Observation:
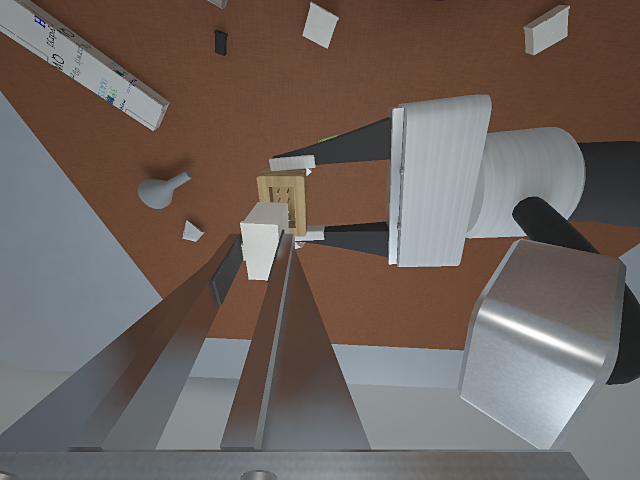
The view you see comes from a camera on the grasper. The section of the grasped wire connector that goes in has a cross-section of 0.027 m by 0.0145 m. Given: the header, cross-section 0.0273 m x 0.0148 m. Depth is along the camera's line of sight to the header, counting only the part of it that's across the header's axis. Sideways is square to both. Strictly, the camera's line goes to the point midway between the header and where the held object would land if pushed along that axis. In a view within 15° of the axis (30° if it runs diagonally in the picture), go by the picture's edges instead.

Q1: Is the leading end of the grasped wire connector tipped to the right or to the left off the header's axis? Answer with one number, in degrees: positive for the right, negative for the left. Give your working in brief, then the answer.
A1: Leading end at [274, 226]
20 mm back along its center line: [265, 247]
If it were straight, that would be at [267, 247]
The difference has a component of 2.2 px to the left
At about 2.3 px/mm, that's 2.2 / 2.3 = 1.0 mm
Its back end leans asin(1.0 / 20) = 3° that way, so its leading end points to the right
Answer: 3
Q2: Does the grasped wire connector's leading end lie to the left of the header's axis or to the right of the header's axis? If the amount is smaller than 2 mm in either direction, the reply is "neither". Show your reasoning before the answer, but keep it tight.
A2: Leading end at [274, 226], header at [282, 208]
Gap along the axis ≈ 29.6 mm
Pushed straight in, it lands at [282, 205]
Its miss has a component of 1.4 px to the left
Scale that way ≈ 1.64 px/mm
Offset = 1.4 / 1.64 = 0.9 mm
Answer: neither
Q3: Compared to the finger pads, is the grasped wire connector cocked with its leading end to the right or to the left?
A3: Right
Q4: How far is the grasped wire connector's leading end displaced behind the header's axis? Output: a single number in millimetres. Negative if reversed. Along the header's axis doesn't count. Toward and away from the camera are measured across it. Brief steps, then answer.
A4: Leading end at [274, 226], header at [282, 208]
Gap along the axis ≈ 29.6 mm
Pushed straight in, it lands at [282, 205]
Its miss has a component of 3.0 px toward the viewer
Scale that way ≈ 1.47 px/mm
Offset = 3.0 / 1.47 = 2.0 mm
Answer: -2.0
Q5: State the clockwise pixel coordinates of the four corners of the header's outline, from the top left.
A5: [268, 187], [293, 187], [295, 227], [273, 227]
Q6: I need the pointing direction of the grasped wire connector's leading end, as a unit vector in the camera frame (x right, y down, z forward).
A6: [0.05, -0.50, 0.86]
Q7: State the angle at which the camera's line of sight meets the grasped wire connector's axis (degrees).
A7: 30
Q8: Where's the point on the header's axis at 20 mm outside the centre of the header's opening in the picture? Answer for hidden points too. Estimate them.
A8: [278, 222]
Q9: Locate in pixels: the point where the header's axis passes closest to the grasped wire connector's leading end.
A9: [275, 230]
